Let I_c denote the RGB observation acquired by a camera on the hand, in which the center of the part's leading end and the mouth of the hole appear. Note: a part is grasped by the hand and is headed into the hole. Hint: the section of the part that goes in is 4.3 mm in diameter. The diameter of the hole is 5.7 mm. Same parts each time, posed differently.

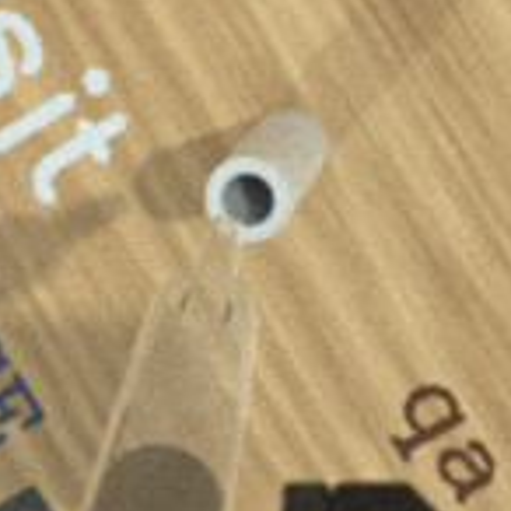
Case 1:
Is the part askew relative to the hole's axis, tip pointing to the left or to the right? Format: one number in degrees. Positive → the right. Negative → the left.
-9
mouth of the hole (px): (247, 199)
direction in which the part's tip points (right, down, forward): [0.01, -0.14, 0.99]

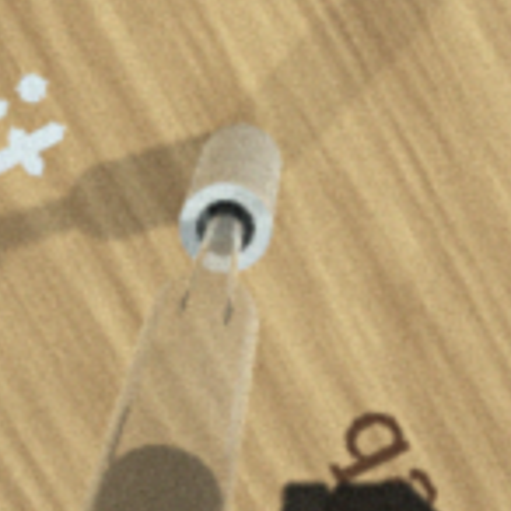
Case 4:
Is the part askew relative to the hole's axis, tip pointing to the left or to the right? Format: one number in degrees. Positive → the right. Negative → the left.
0
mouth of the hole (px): (225, 228)
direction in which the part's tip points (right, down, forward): [0.01, -0.14, 0.99]

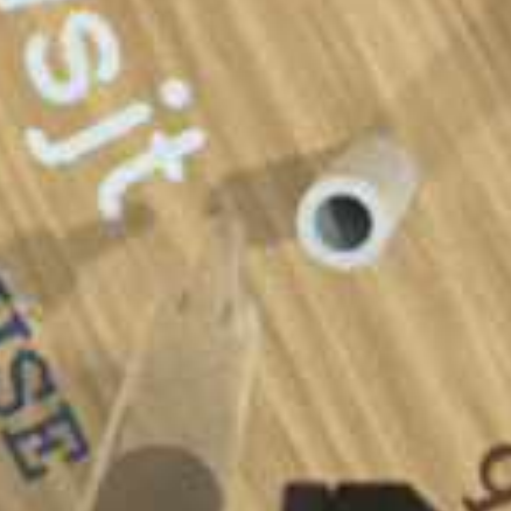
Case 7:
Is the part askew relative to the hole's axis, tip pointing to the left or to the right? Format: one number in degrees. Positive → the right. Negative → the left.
-9
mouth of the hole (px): (342, 223)
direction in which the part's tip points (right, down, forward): [0.01, -0.14, 0.99]
